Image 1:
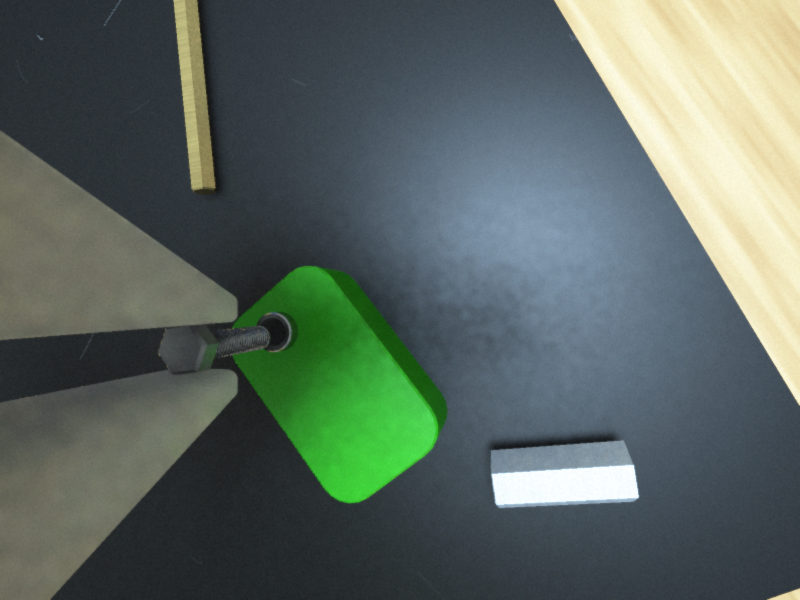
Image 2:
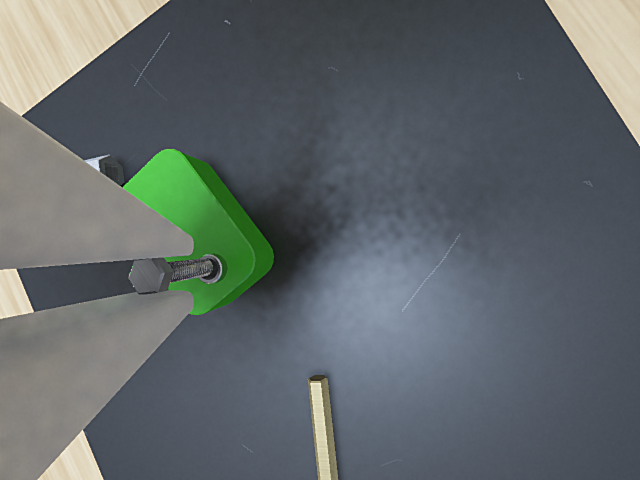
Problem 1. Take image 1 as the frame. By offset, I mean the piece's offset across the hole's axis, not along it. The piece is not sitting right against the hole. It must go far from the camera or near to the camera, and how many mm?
Near to the camera, by 1.4 mm.

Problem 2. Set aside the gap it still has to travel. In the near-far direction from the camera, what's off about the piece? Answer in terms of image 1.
It's too far from the camera.

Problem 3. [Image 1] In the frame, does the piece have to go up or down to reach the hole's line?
It has to go up in the frame.

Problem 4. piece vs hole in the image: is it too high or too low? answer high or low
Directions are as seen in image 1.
low
